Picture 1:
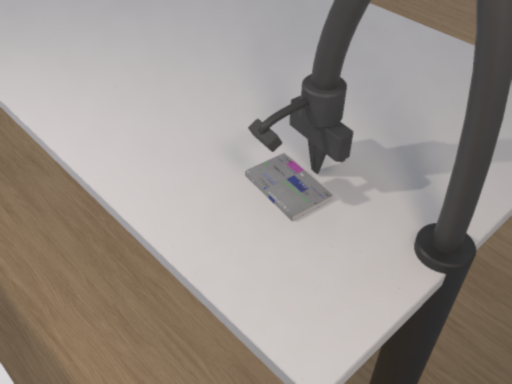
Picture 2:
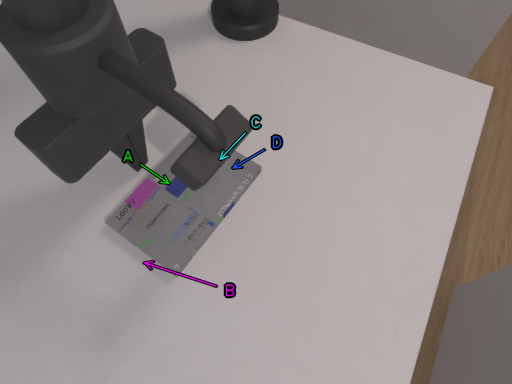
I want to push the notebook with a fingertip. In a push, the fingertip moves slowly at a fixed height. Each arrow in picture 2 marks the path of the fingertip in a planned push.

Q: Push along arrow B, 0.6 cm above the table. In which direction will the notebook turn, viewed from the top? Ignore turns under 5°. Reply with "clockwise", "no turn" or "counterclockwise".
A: clockwise

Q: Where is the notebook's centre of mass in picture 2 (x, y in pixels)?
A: [186, 195]
